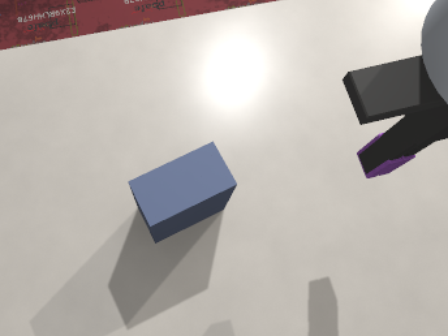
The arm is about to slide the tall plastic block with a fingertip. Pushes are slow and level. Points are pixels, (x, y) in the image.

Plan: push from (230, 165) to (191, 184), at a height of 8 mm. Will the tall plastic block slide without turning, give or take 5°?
No.
